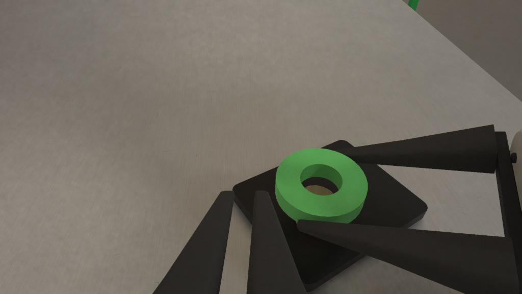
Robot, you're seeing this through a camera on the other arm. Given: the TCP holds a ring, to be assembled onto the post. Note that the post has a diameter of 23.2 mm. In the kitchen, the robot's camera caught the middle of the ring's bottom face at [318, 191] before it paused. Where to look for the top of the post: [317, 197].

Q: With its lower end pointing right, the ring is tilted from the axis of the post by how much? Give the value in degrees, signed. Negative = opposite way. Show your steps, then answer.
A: Lower end at [318, 191]
10 mm back along its center line: [320, 180]
If it were straight, that would be at [321, 179]
The difference has a component of 0.4 px left
At about 1.81 px/mm, that's 0.4 / 1.81 = 0.2 mm
Its upper end leans asin(0.2 / 10) = 1° that way, so its lower end points right
Answer: 1

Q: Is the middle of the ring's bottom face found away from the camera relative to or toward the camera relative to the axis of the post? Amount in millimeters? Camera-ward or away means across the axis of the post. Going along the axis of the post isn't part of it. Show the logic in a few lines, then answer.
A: Lower end at [318, 191], post at [317, 197]
Gap along the axis ≈ 4.8 mm
Pushed straight on, it lands at [317, 197]
Its miss has a component of 0.1 px toward the camera
Scale that way ≈ 1.25 px/mm
Offset = 0.1 / 1.25 = 0.1 mm
Answer: toward, 0.1 mm
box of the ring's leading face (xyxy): [275, 161, 363, 229]
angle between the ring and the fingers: 72°
